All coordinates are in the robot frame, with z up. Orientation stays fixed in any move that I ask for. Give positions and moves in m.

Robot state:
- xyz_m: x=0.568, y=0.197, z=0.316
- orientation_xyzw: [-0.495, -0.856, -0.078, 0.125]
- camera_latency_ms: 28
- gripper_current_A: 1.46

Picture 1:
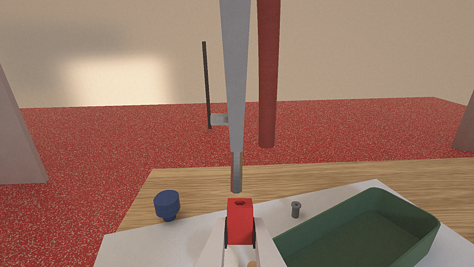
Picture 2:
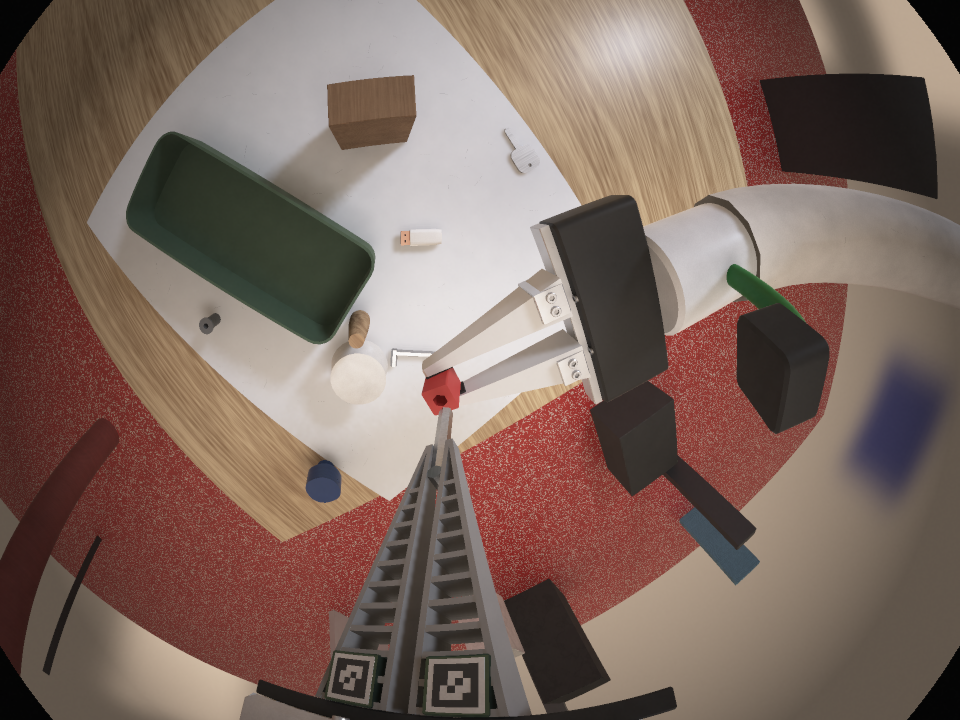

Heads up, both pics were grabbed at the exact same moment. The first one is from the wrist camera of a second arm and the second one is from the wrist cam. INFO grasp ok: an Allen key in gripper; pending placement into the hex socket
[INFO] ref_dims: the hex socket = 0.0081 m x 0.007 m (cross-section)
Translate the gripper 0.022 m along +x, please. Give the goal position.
x=0.590, y=0.197, z=0.316
